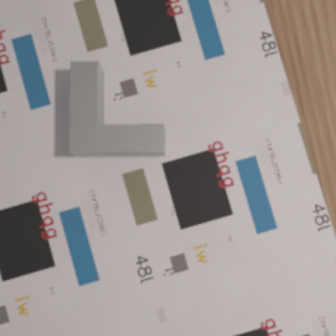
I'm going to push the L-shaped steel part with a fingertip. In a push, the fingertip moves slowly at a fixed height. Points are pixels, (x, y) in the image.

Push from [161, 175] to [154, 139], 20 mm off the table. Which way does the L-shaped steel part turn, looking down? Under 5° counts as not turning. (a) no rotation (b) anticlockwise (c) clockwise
b
